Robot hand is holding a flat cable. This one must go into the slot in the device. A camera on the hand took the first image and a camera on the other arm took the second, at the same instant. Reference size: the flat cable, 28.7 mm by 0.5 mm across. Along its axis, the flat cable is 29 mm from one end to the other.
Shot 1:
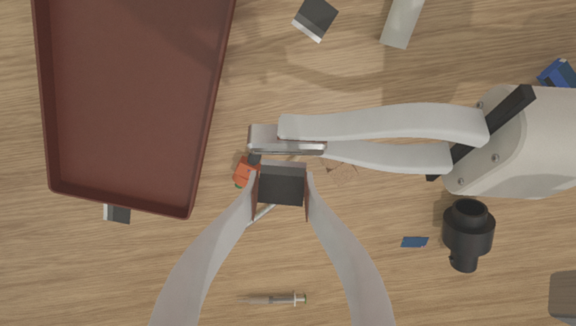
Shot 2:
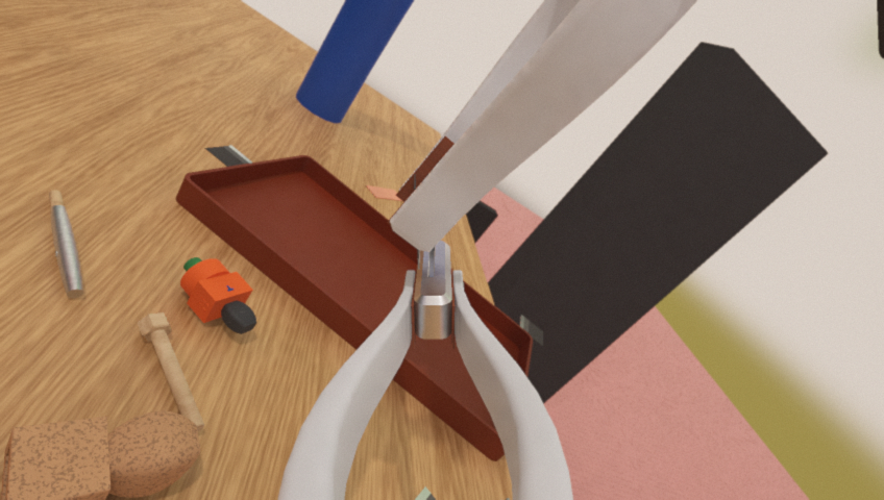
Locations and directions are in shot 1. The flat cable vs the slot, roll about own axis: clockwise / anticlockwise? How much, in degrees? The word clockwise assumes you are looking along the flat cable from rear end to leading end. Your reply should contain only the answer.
3° anticlockwise
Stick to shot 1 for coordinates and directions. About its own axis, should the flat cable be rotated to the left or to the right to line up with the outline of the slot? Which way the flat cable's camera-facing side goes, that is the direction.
Right
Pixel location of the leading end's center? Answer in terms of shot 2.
[418, 255]
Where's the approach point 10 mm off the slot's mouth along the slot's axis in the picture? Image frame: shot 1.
[277, 166]
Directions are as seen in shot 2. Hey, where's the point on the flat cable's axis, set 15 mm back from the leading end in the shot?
[416, 217]
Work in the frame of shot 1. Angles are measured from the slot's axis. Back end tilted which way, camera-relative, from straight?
Away from the camera.
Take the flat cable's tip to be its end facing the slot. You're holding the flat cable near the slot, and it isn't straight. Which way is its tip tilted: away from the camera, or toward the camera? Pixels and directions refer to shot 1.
toward
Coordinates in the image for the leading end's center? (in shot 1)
[284, 160]
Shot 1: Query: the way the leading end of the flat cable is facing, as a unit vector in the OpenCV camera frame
[0.11, -0.91, 0.41]
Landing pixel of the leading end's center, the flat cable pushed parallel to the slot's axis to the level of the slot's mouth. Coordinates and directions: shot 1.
[284, 156]
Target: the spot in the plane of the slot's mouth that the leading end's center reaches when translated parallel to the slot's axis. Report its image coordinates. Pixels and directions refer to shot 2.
[419, 262]
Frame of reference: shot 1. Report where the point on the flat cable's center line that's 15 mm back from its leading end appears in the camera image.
[281, 182]
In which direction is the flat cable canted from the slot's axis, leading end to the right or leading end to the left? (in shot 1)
Right
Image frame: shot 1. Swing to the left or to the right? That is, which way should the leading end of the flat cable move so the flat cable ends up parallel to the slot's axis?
Left
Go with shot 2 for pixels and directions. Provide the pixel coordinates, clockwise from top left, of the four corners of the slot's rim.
[430, 242], [434, 242], [433, 276], [428, 276]
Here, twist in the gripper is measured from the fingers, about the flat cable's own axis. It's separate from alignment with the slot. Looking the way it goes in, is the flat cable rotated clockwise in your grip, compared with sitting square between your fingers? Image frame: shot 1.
No
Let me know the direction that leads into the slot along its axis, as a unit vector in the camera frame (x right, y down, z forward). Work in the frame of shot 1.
[0.01, -0.90, 0.44]
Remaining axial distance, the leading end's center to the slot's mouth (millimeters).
3.2 mm
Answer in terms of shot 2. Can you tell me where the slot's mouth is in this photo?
[431, 258]
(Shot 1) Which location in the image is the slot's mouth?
[277, 152]
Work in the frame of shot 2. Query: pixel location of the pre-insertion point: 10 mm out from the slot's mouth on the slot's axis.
[431, 234]
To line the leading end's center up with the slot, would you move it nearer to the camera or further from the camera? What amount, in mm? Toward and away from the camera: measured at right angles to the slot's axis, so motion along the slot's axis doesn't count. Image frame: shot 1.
4.7 mm nearer
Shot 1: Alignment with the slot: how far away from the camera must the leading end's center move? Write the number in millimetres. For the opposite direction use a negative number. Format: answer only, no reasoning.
-4.7
